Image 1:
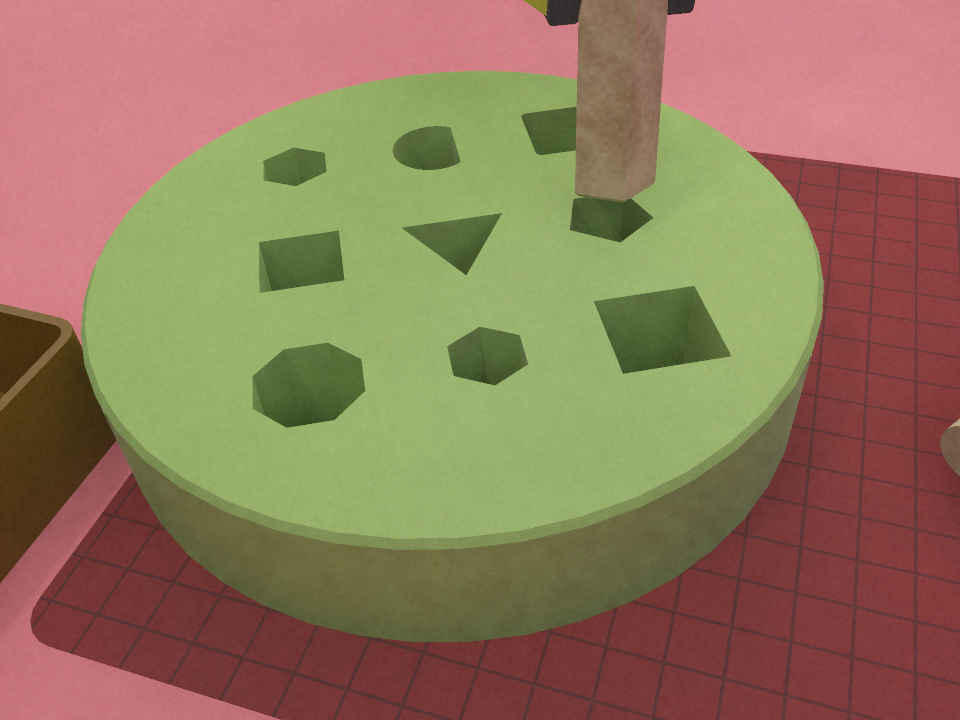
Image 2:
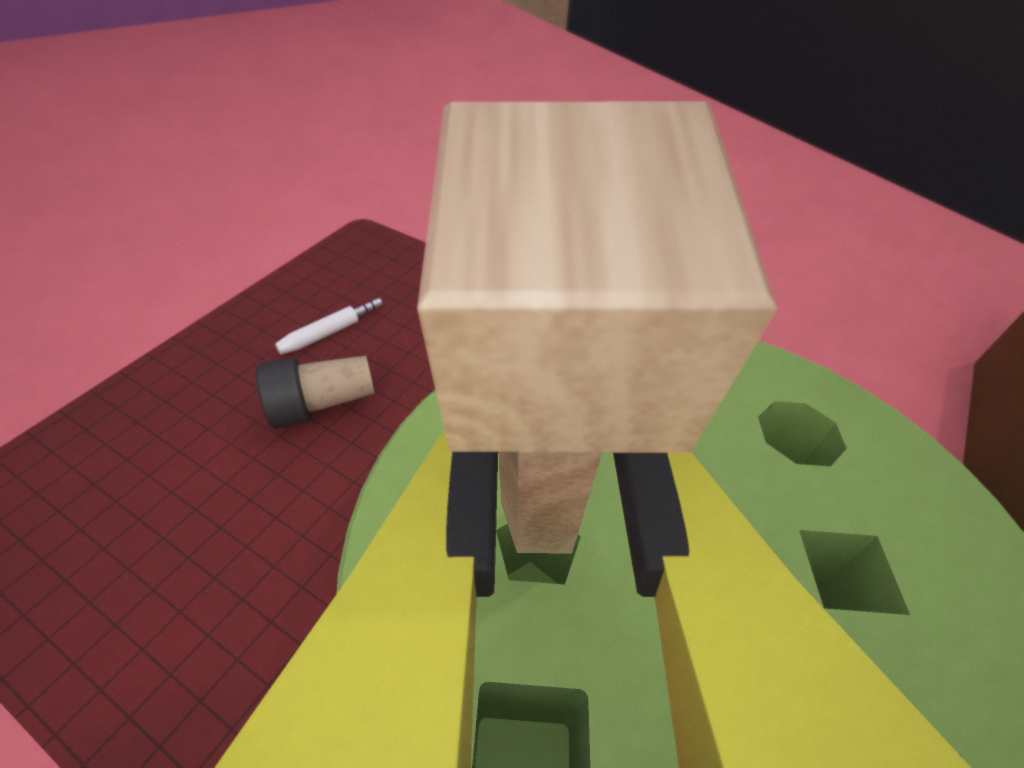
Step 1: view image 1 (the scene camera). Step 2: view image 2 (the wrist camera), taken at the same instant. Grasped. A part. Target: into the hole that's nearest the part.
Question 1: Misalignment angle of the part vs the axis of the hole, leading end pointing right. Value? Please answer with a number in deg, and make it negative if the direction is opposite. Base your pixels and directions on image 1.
1

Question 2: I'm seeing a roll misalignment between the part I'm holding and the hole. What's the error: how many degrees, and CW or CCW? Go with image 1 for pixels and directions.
3° CCW

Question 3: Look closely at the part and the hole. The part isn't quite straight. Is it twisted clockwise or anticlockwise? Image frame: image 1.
anticlockwise

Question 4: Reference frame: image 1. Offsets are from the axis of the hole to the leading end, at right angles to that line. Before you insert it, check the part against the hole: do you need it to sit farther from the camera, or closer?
Farther

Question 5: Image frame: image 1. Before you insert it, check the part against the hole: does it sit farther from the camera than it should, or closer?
Closer

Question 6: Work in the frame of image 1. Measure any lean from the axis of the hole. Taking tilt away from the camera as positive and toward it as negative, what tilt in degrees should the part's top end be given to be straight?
-10°

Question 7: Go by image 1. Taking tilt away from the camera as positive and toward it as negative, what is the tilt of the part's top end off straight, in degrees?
+10°

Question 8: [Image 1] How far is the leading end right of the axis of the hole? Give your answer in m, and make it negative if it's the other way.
0.000
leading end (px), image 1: (610, 186)
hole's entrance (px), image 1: (608, 215)
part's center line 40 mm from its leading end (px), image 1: (617, 18)
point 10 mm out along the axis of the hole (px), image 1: (609, 182)
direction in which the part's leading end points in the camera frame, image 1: [0.04, 0.82, 0.57]
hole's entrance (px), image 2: (537, 546)
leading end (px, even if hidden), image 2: (543, 518)
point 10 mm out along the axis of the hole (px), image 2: (541, 526)
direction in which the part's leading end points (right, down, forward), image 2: [0.01, 0.54, 0.84]
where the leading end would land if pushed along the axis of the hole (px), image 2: (539, 538)
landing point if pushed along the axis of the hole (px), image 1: (608, 221)

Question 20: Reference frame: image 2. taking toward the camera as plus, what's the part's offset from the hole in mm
-2 mm

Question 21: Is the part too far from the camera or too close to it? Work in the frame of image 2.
Too far from the camera, by 2 mm.
